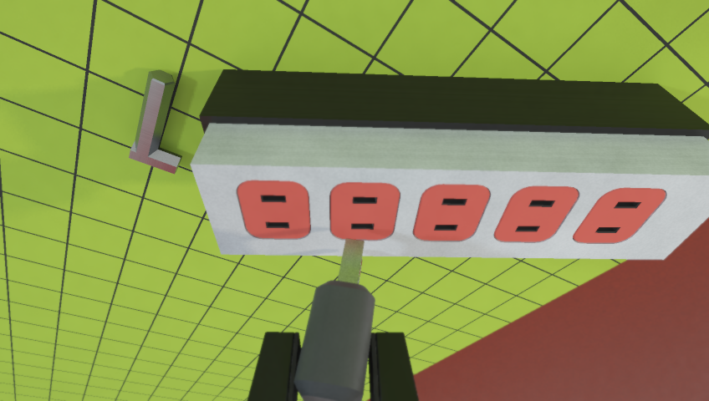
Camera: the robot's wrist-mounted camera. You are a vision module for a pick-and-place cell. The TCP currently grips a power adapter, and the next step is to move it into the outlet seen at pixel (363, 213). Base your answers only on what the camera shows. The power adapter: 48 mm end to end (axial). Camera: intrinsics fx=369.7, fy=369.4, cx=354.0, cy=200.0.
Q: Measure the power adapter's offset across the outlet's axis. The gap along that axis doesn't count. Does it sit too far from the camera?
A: Yes.

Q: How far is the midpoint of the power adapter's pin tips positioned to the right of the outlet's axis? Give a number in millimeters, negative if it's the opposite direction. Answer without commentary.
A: -3.5

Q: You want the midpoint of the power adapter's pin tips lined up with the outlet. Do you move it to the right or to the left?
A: right

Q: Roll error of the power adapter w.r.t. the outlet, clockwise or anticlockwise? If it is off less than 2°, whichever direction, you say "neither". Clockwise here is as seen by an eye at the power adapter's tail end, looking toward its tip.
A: neither

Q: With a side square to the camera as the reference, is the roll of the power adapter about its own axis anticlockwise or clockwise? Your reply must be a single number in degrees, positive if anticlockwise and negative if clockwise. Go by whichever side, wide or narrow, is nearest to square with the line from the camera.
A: +3

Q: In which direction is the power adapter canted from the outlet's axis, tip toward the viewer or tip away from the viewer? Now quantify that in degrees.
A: toward, 8°

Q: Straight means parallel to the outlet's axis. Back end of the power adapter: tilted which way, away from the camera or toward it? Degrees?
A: Away from the camera, 8°

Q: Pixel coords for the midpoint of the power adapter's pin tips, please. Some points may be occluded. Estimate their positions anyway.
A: (354, 249)

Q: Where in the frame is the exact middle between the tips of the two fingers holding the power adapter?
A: (335, 341)

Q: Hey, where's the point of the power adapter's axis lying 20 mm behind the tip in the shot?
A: (344, 304)

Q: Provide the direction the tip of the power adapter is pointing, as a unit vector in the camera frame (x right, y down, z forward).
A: [0.15, -0.79, 0.60]

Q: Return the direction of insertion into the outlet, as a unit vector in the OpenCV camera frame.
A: [-0.02, -0.70, 0.71]

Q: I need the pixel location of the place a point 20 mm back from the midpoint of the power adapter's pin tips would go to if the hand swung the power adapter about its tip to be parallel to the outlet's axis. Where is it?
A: (355, 300)

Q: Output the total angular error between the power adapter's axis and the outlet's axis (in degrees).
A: 13°
